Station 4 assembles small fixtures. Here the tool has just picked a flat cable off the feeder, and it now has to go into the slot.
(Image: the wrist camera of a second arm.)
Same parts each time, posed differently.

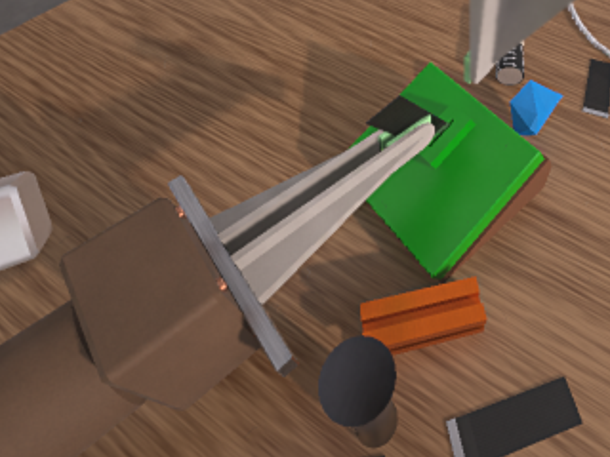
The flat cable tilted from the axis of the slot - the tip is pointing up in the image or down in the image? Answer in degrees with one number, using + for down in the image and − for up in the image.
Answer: -6

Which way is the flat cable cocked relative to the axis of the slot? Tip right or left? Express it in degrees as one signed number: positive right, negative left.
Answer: 4

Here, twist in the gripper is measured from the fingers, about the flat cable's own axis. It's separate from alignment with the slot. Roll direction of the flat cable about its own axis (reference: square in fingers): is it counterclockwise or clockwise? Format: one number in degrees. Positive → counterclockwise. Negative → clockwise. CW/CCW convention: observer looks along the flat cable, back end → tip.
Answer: -13

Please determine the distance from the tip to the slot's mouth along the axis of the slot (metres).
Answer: 0.0104

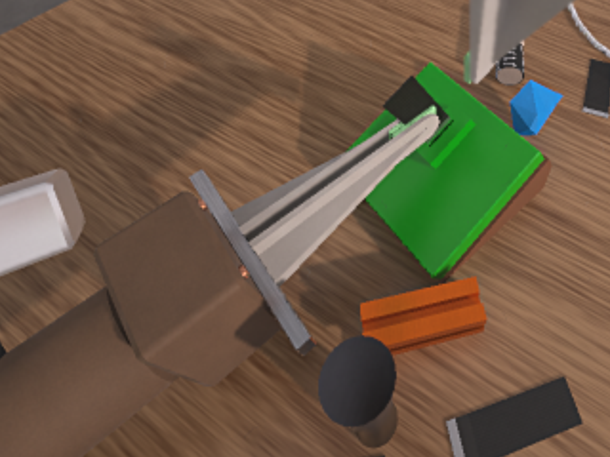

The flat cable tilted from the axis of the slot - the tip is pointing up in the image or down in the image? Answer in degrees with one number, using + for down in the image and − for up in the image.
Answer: 0

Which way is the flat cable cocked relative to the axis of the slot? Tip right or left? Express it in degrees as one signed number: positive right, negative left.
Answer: 0

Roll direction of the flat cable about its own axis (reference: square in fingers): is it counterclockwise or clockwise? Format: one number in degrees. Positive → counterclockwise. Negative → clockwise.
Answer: 0

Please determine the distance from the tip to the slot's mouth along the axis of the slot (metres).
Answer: 0.0041

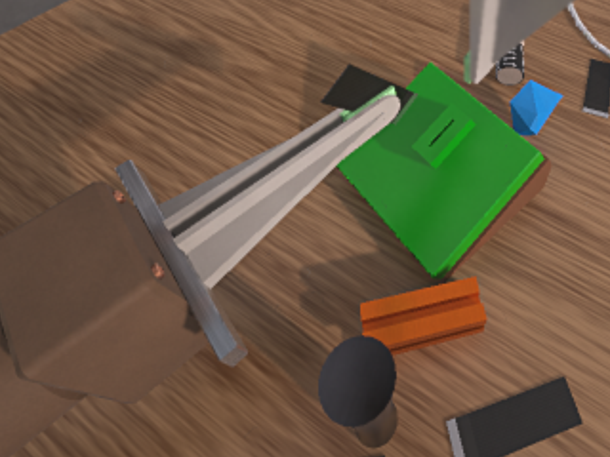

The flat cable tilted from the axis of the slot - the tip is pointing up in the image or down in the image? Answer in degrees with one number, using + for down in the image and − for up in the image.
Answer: -9

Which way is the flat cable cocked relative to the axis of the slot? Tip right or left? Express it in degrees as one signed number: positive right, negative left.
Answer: 6

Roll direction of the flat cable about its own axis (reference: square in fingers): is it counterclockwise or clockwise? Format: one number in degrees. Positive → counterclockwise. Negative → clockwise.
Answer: 0

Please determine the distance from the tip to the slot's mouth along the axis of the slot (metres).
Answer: 0.0314

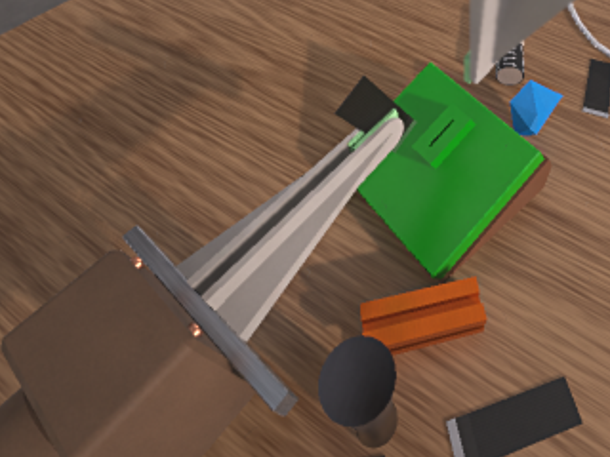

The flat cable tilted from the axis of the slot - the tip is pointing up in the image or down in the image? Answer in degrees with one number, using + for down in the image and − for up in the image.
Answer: 0

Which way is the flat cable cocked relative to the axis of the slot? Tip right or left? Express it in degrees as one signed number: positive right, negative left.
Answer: 0

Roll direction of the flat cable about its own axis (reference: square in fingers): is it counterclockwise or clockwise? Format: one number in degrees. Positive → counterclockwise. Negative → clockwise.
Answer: -3

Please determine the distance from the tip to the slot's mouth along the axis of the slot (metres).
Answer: 0.0253

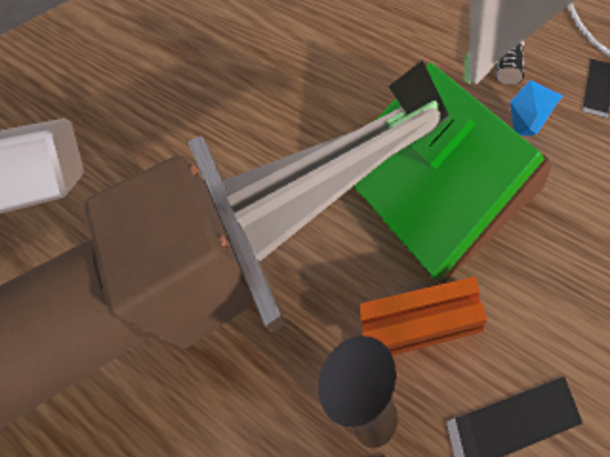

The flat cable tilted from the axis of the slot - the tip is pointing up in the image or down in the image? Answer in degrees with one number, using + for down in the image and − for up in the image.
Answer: 6

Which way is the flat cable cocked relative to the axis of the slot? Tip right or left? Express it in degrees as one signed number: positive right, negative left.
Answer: -5

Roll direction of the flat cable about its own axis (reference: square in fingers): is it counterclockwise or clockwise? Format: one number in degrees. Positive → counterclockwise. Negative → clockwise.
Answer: 2

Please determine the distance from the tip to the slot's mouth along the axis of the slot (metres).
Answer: 0.0081

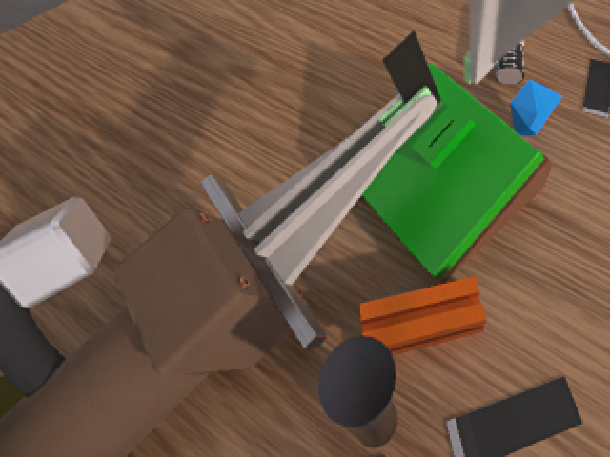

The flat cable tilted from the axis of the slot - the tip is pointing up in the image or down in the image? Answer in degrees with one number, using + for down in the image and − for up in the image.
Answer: 11

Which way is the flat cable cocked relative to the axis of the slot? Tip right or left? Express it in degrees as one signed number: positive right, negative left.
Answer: -5

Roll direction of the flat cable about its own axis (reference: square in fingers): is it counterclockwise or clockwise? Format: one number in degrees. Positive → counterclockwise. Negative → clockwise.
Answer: 5

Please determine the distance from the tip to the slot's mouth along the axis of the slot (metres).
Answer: 0.0211

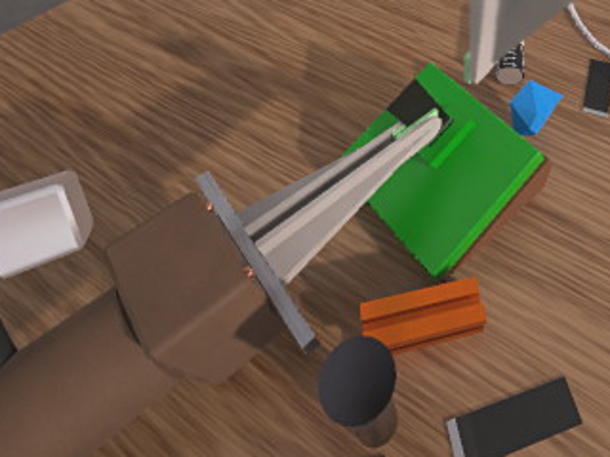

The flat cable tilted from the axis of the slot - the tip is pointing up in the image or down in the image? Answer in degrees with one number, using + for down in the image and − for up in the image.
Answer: 0

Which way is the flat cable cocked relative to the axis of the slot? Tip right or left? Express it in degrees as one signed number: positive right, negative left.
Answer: 0

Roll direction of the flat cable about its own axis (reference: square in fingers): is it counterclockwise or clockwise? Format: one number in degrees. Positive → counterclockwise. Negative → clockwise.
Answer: 0

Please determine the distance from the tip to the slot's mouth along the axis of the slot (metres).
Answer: 0.0008

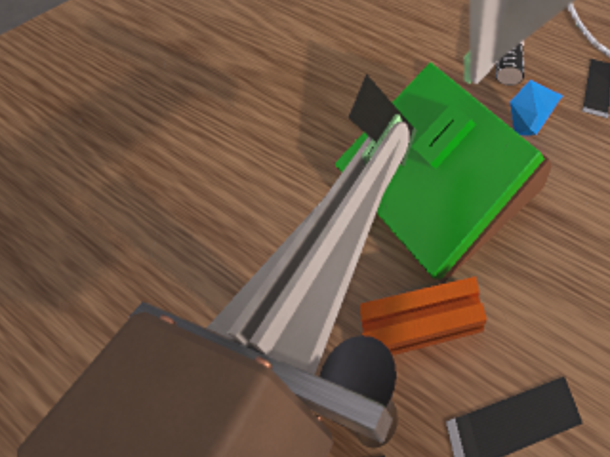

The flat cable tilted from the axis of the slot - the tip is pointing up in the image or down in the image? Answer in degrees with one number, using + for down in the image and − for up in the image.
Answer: 4

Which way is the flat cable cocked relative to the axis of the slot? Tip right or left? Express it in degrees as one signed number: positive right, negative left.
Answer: -1

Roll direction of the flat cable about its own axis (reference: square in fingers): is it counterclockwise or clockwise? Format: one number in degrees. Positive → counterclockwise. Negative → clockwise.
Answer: 0

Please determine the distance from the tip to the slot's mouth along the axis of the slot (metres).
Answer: 0.0286
